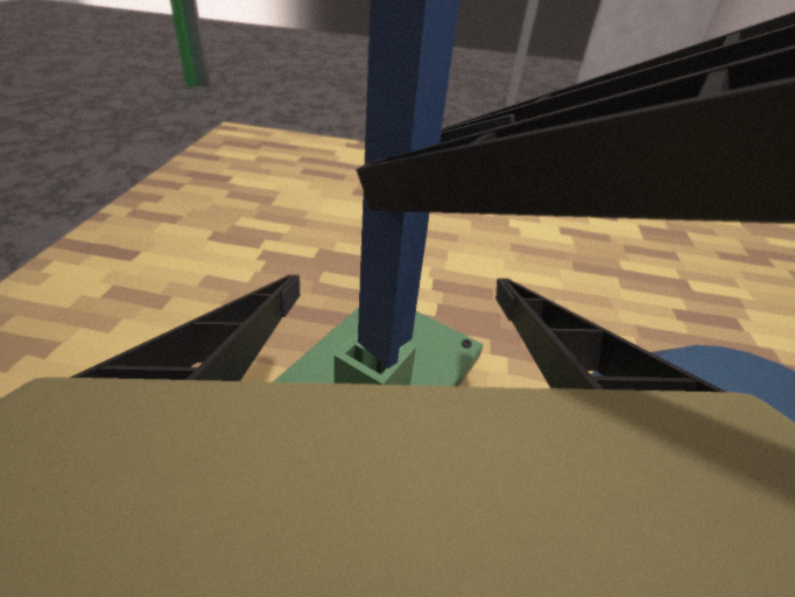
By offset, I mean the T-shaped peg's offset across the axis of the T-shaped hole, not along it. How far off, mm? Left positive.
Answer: -3.7 mm

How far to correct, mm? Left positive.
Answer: 3.7 mm

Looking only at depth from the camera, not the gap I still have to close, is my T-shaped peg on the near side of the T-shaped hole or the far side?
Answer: It's on the near side.

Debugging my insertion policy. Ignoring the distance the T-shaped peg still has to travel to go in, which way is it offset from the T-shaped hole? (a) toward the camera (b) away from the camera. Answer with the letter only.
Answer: a

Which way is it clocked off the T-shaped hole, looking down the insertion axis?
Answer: Clockwise
